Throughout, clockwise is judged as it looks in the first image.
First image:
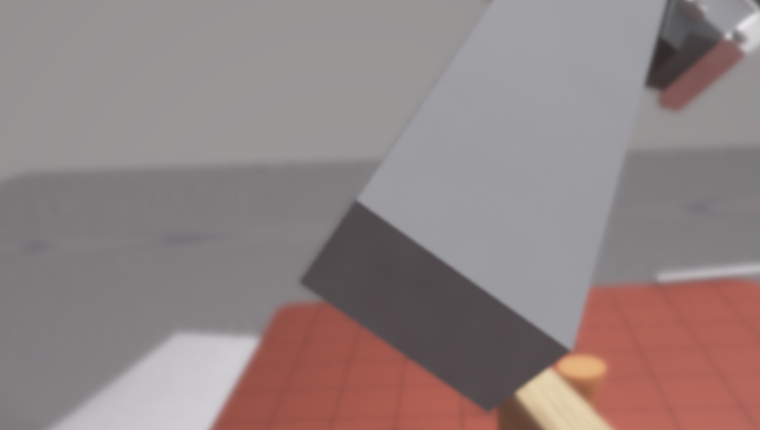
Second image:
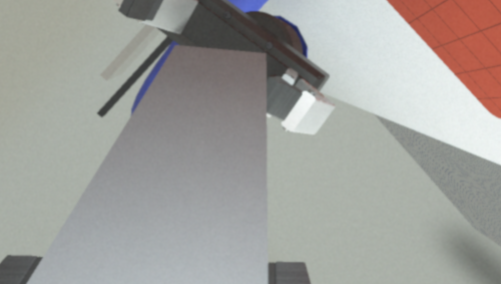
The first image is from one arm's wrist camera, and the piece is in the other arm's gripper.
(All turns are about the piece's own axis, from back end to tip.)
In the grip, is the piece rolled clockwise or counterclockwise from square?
Counterclockwise
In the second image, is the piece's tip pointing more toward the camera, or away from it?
Away
